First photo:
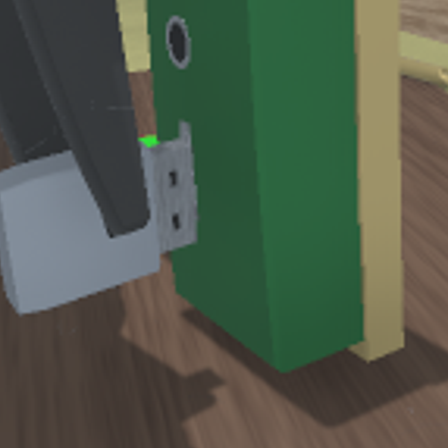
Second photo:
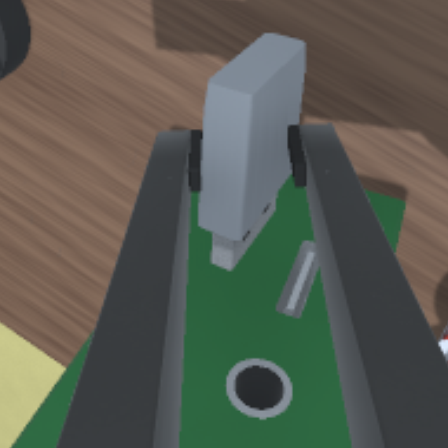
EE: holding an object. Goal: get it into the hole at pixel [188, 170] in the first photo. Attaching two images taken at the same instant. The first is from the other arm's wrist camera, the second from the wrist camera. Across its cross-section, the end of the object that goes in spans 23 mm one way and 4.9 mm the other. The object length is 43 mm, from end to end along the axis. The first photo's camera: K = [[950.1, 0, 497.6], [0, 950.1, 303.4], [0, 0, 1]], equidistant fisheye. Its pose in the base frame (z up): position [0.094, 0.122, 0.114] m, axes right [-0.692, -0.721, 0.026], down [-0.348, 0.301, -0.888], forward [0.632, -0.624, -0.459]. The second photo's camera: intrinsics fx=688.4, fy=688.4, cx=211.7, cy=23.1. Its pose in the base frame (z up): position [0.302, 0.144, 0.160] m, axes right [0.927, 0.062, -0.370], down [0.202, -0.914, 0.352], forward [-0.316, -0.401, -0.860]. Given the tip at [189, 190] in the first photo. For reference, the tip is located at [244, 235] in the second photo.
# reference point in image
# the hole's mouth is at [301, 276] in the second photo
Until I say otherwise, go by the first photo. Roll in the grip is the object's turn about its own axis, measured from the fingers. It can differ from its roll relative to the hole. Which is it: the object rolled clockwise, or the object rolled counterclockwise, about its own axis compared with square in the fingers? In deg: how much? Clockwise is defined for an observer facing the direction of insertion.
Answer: clockwise, 28°

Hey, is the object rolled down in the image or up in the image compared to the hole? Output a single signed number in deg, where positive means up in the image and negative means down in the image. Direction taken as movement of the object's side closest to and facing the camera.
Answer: -6

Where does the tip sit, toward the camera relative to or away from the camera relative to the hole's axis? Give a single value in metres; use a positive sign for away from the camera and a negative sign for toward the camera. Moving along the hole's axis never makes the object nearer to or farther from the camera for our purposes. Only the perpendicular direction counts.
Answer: -0.0129

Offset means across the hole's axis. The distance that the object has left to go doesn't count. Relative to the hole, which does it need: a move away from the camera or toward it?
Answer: away

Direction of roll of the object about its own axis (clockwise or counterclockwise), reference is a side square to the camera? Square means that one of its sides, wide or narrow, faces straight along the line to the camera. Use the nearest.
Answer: clockwise
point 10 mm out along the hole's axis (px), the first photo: [149, 181]
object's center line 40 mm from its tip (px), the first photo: [15, 243]
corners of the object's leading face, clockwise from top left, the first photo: [181, 137], [192, 144], [197, 242], [187, 233]
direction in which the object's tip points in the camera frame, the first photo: [0.71, -0.31, 0.63]
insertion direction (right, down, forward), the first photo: [0.72, -0.30, 0.62]
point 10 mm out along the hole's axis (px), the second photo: [307, 240]
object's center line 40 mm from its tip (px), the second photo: [259, 73]
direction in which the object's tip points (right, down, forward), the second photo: [-0.05, 0.92, 0.39]
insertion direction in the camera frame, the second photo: [-0.06, 0.91, 0.40]
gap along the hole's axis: 0.0065 m
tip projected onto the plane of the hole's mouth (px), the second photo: [242, 258]
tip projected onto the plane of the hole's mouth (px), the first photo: [216, 183]

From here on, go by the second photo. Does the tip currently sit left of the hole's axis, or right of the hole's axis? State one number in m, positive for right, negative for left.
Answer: -0.0134

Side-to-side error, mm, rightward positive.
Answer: -13.4 mm
